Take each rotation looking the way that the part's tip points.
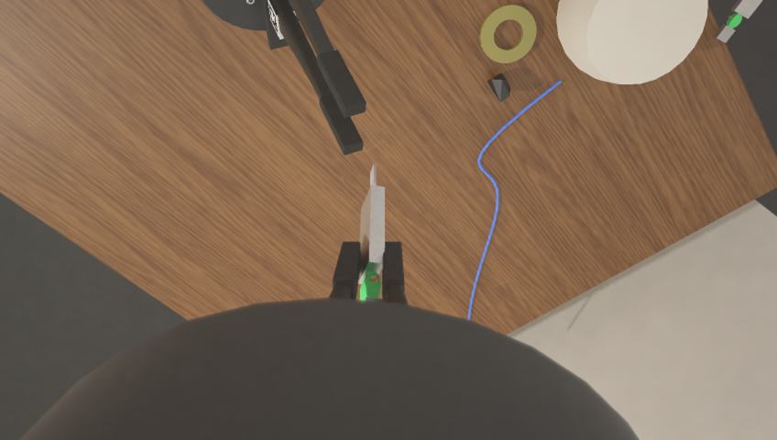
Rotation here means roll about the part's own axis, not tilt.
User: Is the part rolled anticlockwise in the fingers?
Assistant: No
